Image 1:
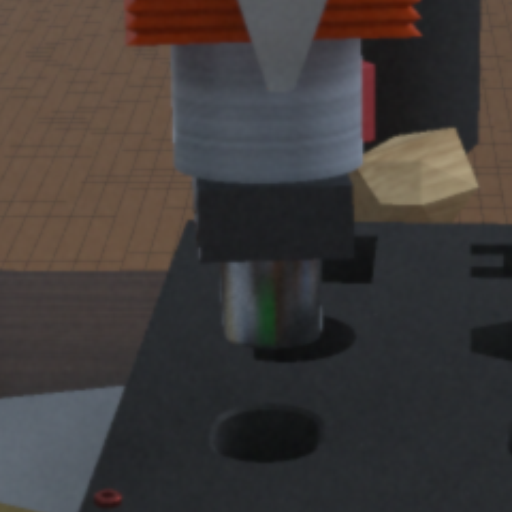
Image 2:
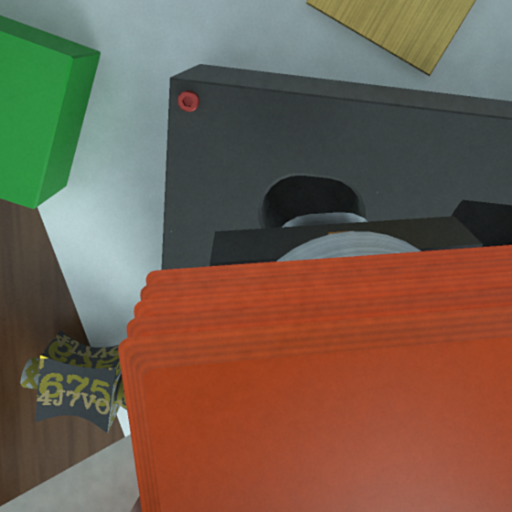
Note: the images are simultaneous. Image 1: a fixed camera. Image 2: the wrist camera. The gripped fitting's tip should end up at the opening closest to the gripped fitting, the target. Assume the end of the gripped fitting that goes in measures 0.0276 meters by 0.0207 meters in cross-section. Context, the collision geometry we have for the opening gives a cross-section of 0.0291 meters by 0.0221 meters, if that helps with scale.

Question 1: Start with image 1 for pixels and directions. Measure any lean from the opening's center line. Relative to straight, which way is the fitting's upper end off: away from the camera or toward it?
Its upper end is off away from the camera.

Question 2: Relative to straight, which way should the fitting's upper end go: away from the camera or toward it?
Its upper end should go toward the camera.

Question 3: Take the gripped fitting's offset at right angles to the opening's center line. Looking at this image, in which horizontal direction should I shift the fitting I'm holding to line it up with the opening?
To the left.

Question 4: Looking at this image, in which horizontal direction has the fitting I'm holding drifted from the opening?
To the right.

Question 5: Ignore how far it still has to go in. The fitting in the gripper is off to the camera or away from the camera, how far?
Away from the camera, 3.0 mm.

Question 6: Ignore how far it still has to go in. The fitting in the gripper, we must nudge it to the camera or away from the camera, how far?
To the camera, 3.0 mm.
